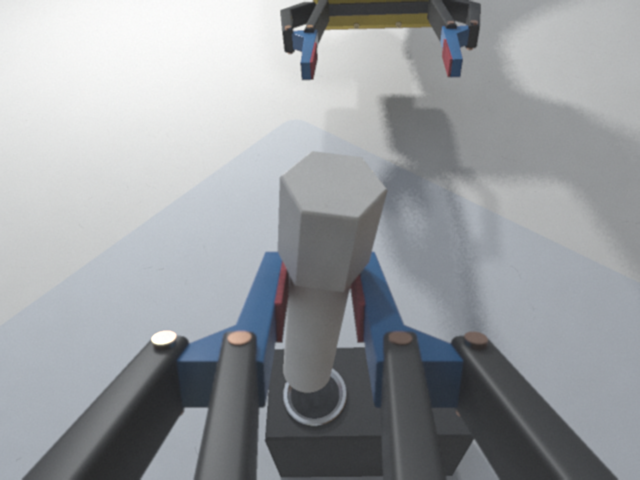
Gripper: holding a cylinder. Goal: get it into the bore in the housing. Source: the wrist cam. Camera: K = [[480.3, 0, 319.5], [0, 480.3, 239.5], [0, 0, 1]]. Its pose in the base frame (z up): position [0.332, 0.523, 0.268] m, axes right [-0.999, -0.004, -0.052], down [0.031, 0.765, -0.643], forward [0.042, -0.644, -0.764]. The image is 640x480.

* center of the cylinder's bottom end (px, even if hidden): (307, 370)
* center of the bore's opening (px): (314, 392)
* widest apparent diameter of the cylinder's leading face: 43 px
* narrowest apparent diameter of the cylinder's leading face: 39 px
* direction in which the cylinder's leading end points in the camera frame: [-0.08, 0.66, 0.74]
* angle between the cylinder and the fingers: 62°
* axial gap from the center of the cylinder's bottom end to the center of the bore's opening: 34.1 mm
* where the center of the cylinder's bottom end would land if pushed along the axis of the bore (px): (312, 404)
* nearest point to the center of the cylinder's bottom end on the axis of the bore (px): (309, 357)
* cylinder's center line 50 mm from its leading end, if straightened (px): (295, 298)

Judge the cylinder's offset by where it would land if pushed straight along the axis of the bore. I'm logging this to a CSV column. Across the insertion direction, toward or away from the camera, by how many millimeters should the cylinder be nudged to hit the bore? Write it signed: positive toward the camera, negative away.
-5.1

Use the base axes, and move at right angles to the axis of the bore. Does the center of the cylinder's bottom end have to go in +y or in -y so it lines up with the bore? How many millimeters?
-y, 5.3 mm

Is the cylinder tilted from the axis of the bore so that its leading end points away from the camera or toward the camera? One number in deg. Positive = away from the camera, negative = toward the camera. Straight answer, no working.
0

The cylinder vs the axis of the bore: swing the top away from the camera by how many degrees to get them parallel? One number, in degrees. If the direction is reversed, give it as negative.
0

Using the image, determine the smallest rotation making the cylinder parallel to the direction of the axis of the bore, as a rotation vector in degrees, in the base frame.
[-2, 8, 0]

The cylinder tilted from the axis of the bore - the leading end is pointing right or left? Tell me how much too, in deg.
left, 8°

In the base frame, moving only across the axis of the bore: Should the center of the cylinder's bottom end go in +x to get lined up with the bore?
no

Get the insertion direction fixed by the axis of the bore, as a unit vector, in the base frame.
[0.00, 0.00, -1.00]
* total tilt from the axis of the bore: 8°
